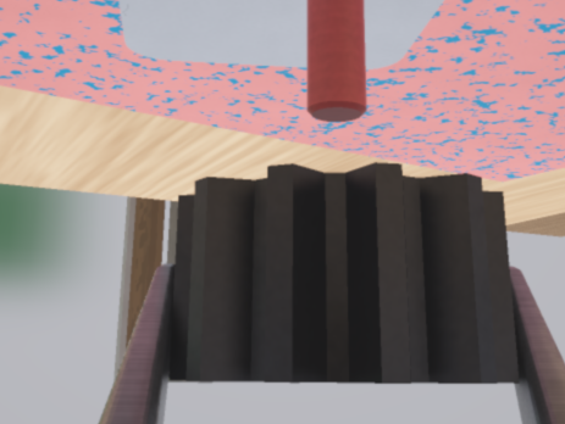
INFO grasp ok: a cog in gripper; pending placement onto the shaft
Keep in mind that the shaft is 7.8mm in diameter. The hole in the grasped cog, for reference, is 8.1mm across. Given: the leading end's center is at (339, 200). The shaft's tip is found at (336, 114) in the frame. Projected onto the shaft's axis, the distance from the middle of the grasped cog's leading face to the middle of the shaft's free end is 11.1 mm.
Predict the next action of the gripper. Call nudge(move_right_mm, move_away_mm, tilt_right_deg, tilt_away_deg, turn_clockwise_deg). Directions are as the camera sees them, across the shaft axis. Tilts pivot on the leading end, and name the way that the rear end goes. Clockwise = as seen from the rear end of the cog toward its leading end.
nudge(-0.1, 0.0, 0, 0, 0)
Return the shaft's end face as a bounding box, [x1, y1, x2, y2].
[312, 107, 361, 122]
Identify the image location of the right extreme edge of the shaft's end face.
(361, 114)
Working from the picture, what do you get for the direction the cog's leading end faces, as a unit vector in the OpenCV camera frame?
[0.01, -0.94, 0.34]
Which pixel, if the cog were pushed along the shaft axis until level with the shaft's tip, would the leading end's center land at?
(338, 115)
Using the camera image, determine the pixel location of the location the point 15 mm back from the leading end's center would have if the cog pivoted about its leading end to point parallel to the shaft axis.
(340, 325)
